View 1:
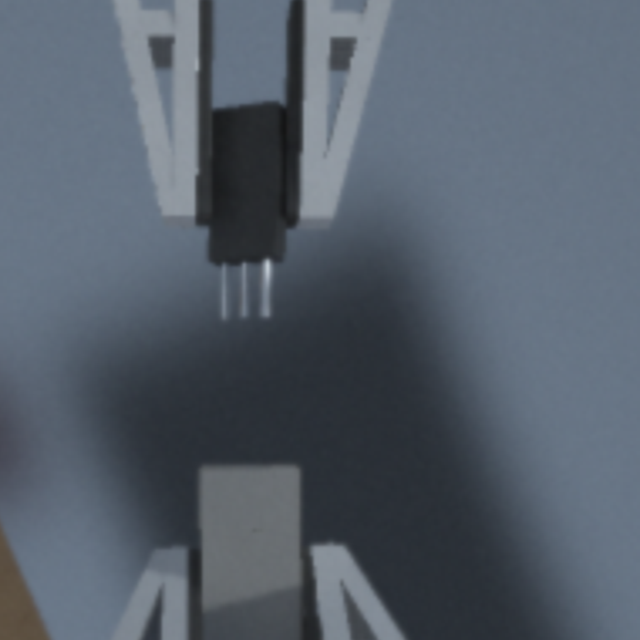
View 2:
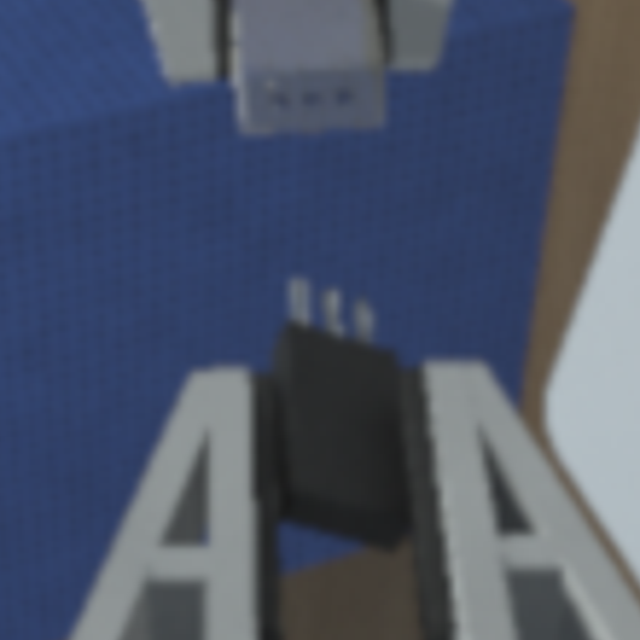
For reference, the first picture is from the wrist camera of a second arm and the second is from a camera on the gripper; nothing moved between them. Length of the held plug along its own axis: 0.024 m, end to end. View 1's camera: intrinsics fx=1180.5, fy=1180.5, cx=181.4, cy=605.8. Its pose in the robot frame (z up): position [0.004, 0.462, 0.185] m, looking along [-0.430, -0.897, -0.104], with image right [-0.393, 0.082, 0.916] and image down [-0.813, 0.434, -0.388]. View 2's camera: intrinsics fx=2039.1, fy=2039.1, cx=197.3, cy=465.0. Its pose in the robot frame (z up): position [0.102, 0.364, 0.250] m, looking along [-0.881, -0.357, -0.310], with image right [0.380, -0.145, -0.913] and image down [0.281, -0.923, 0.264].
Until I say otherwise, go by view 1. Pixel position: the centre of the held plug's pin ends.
(245, 317)
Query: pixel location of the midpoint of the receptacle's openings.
(248, 467)
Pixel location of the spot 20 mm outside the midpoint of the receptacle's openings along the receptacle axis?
(245, 294)
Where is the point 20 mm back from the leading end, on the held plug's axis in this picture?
(248, 147)
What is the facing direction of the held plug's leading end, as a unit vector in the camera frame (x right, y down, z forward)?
[-0.02, 1.00, 0.09]
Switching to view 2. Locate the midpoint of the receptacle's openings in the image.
(312, 99)
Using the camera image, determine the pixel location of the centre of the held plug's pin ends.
(329, 295)
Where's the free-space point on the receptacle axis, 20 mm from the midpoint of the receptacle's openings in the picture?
(333, 255)
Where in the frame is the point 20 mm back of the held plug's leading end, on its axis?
(343, 476)
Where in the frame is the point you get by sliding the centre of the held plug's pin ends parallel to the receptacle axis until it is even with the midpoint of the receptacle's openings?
(310, 152)
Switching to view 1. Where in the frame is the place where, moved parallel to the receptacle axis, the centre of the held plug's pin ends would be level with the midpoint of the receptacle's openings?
(248, 470)
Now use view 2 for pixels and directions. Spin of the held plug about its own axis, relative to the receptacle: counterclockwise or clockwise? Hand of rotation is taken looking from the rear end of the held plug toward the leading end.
clockwise
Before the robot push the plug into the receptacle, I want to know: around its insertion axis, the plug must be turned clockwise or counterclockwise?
Counterclockwise
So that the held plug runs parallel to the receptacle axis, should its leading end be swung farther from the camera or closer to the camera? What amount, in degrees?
closer, 2°
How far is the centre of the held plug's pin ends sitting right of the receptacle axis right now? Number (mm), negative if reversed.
-0.7
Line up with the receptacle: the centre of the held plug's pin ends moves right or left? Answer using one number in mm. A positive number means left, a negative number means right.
-0.7
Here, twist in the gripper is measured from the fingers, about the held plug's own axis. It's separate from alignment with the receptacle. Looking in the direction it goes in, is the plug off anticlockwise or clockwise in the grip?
clockwise
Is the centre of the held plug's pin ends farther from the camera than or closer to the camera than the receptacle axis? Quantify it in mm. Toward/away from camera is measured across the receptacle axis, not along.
farther, 5.0 mm
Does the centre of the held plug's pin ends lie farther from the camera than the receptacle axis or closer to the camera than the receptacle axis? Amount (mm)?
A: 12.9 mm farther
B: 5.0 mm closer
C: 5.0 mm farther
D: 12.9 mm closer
C
